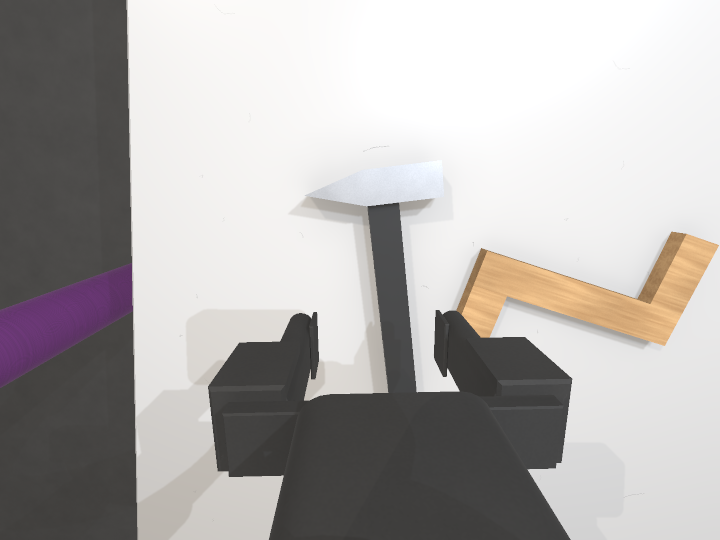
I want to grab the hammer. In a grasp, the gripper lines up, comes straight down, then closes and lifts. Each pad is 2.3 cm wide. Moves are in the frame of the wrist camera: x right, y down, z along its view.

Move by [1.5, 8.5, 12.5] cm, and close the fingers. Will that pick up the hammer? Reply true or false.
false

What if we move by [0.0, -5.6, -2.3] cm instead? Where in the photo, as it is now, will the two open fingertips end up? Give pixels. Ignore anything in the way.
[311, 201] and [446, 200]

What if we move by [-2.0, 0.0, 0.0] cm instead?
[274, 336] and [390, 334]

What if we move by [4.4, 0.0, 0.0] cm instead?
[417, 336] and [532, 334]

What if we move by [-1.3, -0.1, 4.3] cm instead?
[303, 320] and [395, 318]

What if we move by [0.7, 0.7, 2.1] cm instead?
[336, 343] and [439, 341]

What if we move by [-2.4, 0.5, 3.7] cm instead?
[282, 332] and [377, 330]

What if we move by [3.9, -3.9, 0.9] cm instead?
[402, 249] and [512, 247]

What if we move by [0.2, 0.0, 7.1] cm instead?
[334, 316] and [415, 314]
